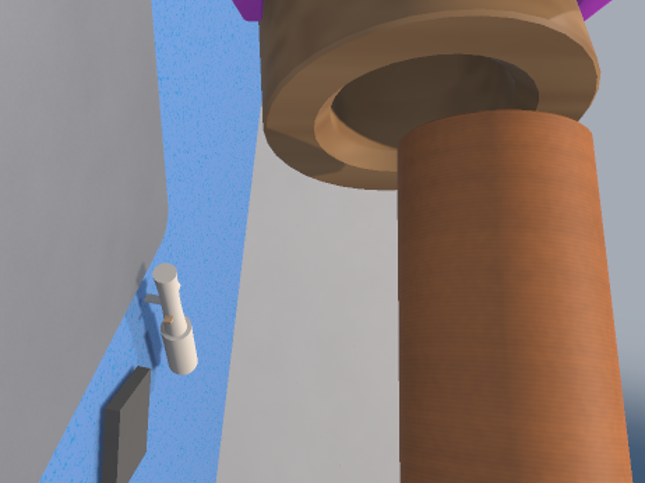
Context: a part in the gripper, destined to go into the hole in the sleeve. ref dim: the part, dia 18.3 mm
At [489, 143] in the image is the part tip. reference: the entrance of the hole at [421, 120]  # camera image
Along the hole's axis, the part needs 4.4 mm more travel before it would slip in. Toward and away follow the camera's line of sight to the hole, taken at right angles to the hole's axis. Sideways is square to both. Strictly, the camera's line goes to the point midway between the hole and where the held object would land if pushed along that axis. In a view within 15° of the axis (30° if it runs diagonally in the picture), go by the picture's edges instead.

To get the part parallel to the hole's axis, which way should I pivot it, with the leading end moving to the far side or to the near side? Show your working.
If it were straight, the part would be seen about 62° from end-on
It's seen about 69° from end-on
Its back end leans 69 - 62 = 7° to the far side, so its leading end points to the near side
Answer: far side
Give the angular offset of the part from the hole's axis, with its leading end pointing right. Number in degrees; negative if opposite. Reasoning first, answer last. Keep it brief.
Leading end at [489, 143]
30 mm back along its center line: [508, 461]
If it were straight, that would be at [566, 463]
The difference has a component of 56.6 px left
At about 13.04 px/mm, that's 56.6 / 13.04 = 4.3 mm
Its back end leans asin(4.3 / 30) = 8° that way, so its leading end points right
Answer: 8
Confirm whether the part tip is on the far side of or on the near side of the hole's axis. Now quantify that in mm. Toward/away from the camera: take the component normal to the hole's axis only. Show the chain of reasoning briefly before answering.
Leading end at [489, 143], hole at [421, 120]
Gap along the axis ≈ 4.4 mm
Pushed straight in, it lands at [481, 108]
Its miss has a component of 0.6 px to the near side
Scale that way ≈ 4.78 px/mm
Offset = 0.6 / 4.78 = 0.1 mm
Answer: near side, 0.1 mm
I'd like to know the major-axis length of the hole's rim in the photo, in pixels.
189 px
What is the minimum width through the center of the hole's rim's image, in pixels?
93 px
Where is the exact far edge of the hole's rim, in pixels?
[433, 160]
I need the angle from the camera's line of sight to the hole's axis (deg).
59°
